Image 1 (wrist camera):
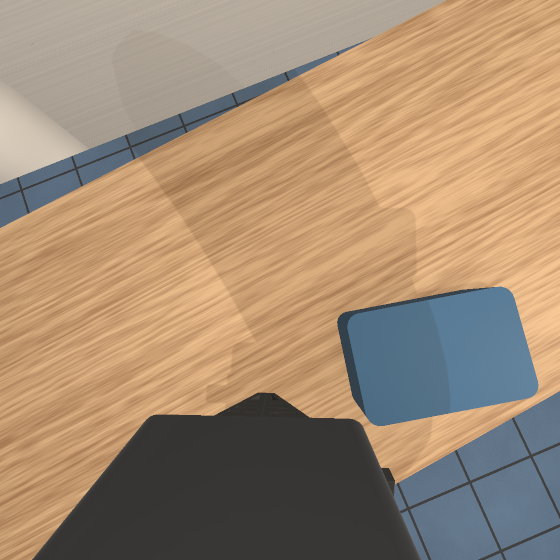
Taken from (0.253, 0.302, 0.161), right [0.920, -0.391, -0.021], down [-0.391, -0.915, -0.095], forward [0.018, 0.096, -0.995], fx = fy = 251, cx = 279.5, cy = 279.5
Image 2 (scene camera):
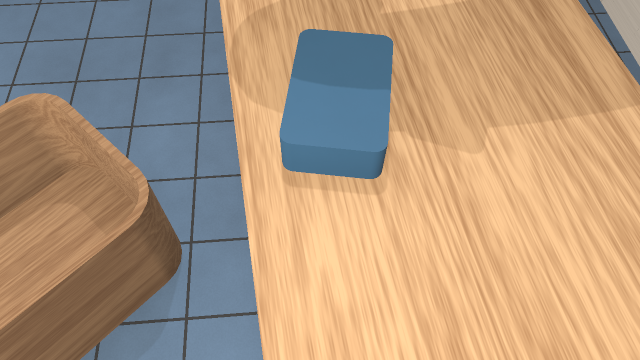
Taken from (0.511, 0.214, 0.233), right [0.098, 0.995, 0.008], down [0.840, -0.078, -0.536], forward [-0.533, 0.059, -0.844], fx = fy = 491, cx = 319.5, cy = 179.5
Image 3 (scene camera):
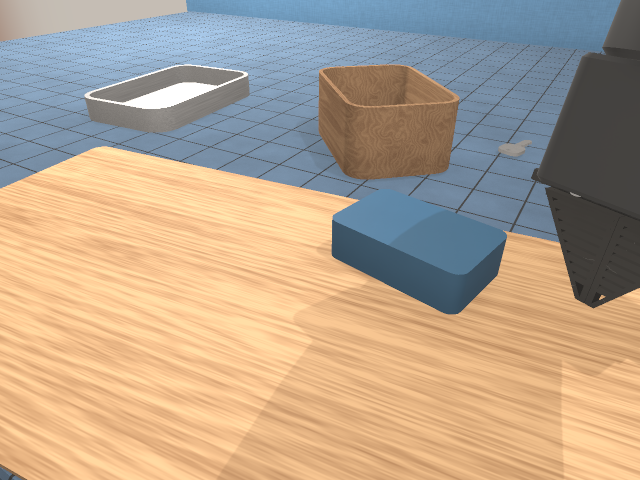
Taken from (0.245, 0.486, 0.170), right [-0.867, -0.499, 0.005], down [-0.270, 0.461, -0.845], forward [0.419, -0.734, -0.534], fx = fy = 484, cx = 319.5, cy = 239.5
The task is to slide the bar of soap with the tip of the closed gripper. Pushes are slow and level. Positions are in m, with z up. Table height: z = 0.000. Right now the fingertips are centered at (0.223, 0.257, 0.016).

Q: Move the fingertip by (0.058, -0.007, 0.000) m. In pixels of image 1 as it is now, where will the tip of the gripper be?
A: (367, 369)

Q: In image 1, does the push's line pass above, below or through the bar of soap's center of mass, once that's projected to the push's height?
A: Through it

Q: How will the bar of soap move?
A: It slides along with almost no turn.
